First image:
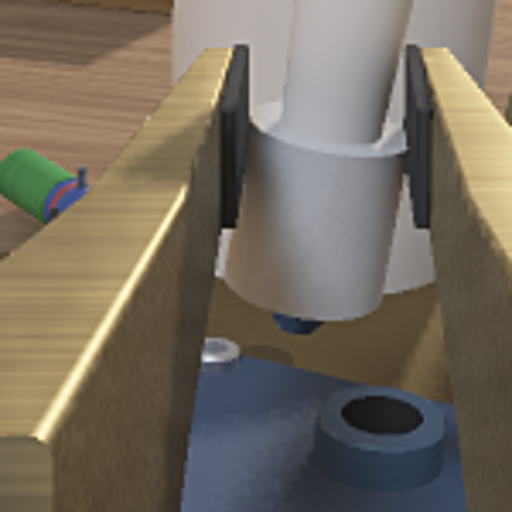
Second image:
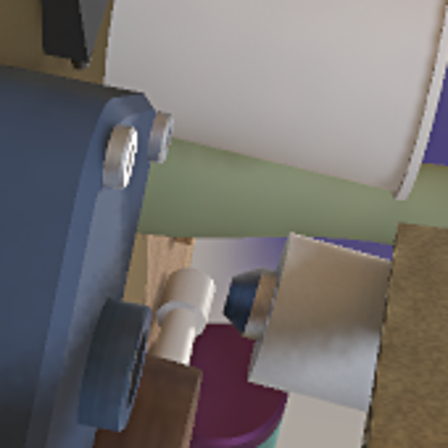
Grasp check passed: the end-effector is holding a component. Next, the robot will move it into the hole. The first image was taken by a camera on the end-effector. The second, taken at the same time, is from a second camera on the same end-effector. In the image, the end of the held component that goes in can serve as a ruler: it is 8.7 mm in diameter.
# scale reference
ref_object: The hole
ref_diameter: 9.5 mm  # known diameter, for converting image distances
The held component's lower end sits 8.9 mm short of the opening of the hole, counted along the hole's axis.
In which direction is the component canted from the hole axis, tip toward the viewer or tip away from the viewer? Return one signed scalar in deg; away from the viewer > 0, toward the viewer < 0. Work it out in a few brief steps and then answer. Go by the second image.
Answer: If it were straight, the component would be seen about 88° from end-on
It's seen about 91° from end-on
Its back end leans 91 - 88 = 3° away from the viewer, so its tip points toward the viewer
Final answer: -3
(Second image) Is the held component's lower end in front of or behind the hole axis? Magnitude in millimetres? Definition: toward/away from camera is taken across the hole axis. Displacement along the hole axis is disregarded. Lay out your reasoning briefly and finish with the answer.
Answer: The second image: tip at (227, 294), hole at (137, 368)
The first image: tip at (295, 325), hole at (382, 415)
Let g be the gap along the axis, d the offset away from the second image's camera, and s the offset downward in the second image
s ≈ -10.5 mm
In the second image it looks 8.5 mm out along the axis: 1.0 g + 0.08 d = 8.5
In the first image it looks -10.9 mm across the axis (right is positive): 0.5 d + 0.87 s = -10.9
Solving: g = 8.8 mm, d = -3.5 mm
Final answer: In front, 3.5 mm
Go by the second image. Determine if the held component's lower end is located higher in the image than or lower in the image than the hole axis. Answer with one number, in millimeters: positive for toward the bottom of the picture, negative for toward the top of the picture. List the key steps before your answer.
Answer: Tip at (227, 294), hole at (137, 368)
Gap along the axis ≈ 8.9 mm
Pushed straight in, it lands at (154, 280)
Its miss has a component of 89.4 px toward the top of the picture
Scale that way ≈ 8.5 px/mm
Offset = 89.4 / 8.5 = 10.5 mm
Final answer: -10.5
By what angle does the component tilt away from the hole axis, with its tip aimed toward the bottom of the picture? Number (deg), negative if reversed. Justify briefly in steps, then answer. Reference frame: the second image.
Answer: Tip at (227, 294)
10 mm back along its center line: (307, 316)
If it were straight, that would be at (309, 310)
The difference has a component of 6.4 px toward the bottom of the picture
At about 8.36 px/mm, that's 6.4 / 8.36 = 0.8 mm
Its back end leans asin(0.8 / 10) = 5° that way, so its tip points toward the top of the picture
Final answer: -5
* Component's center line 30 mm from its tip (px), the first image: (339, 78)
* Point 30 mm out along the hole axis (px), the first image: (404, 166)
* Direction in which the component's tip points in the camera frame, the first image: [-0.17, 0.97, 0.18]
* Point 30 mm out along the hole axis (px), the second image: (380, 412)
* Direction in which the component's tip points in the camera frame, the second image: [-0.95, -0.28, -0.12]
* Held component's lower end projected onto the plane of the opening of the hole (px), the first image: (290, 397)
